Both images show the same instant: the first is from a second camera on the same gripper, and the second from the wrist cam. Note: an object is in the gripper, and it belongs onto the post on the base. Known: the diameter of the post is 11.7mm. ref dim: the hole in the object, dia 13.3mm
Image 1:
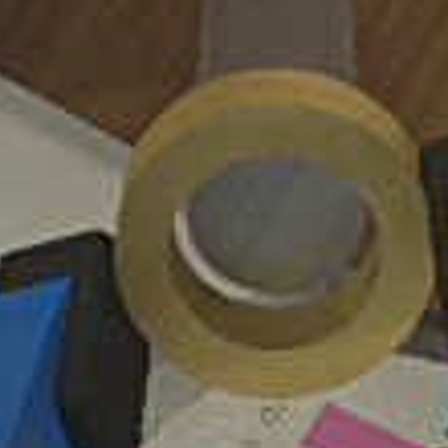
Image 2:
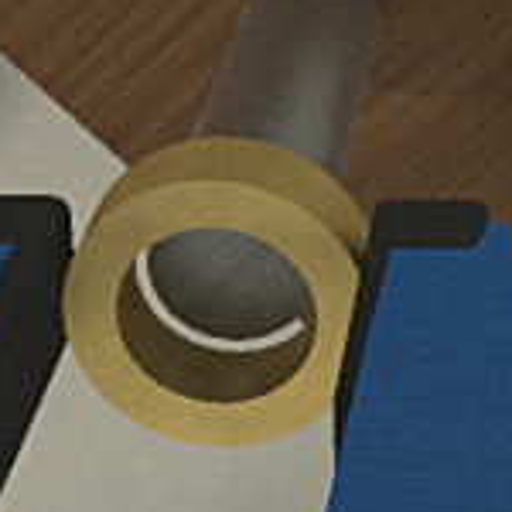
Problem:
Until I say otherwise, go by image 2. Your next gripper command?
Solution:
It's lined up and straight, so guide it straight on.
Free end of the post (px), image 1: (276, 211)
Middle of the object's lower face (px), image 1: (275, 213)
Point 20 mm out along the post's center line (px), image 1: (275, 346)
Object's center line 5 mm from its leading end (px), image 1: (275, 244)
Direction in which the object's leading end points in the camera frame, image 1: [0.01, -0.40, 0.92]
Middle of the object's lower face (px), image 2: (232, 267)
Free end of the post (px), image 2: (232, 266)
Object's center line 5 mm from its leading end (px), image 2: (220, 305)
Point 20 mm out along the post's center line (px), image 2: (177, 434)
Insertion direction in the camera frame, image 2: [0.01, -0.36, 0.93]
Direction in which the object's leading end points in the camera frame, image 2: [0.01, -0.36, 0.93]
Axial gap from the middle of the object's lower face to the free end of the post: 0.1 mm
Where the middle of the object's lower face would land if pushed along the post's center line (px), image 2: (233, 266)
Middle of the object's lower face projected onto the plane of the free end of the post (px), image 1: (275, 212)
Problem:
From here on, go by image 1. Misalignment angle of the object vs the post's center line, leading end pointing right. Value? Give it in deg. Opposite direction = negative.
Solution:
0.0
